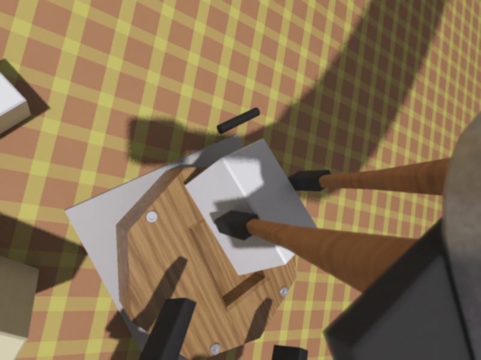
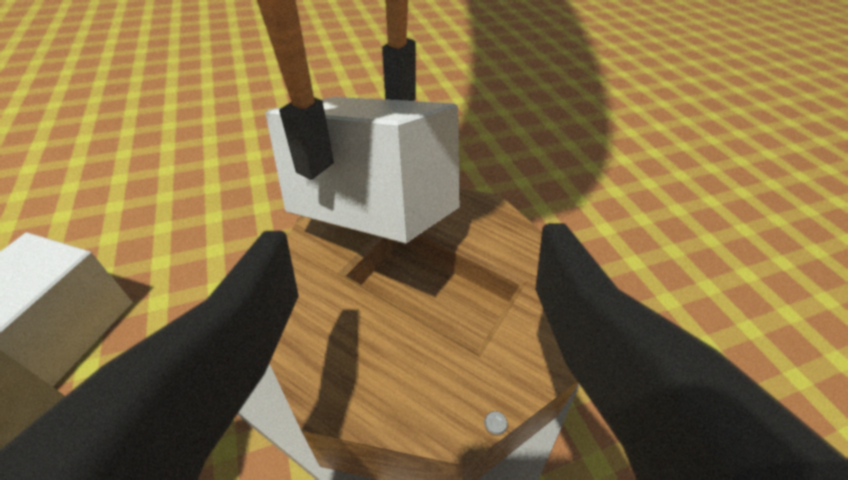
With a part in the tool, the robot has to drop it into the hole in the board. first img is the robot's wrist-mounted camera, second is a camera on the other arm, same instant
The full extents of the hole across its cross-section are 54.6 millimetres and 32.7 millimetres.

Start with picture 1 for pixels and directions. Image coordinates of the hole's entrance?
(232, 255)
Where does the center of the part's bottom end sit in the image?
(230, 217)
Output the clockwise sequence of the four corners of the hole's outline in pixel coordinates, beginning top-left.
(192, 229), (236, 203), (267, 277), (228, 308)
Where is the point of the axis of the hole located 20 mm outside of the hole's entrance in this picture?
(250, 261)
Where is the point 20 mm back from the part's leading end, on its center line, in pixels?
(253, 206)
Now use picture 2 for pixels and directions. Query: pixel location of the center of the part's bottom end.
(371, 211)
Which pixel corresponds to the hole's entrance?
(432, 277)
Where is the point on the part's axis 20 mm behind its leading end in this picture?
(365, 155)
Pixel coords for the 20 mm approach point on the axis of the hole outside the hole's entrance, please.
(435, 239)
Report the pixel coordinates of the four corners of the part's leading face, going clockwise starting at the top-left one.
(289, 212), (346, 187), (456, 209), (405, 243)
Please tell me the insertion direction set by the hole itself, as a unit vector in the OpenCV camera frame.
[-0.03, 0.68, 0.74]
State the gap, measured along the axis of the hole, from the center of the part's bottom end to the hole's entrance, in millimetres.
17
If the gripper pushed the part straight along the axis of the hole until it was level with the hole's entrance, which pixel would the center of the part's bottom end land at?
(374, 243)
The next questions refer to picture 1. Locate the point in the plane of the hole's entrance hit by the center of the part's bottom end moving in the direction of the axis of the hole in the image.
(216, 214)
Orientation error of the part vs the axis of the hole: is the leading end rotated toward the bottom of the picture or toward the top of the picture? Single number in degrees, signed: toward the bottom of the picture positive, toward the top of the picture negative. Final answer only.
22
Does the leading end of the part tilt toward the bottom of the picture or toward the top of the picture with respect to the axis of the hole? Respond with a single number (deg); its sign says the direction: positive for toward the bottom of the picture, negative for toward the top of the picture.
22
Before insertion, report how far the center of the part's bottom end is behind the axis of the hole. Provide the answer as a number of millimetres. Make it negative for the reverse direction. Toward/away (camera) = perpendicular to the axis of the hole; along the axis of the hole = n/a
-18
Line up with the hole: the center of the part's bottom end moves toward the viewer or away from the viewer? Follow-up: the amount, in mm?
18 mm away
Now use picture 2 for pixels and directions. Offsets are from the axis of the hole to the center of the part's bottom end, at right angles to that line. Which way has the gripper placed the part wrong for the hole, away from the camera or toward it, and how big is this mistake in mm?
Away from the camera, 17 mm.
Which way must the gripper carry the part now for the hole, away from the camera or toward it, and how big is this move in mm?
Toward the camera, 17 mm.
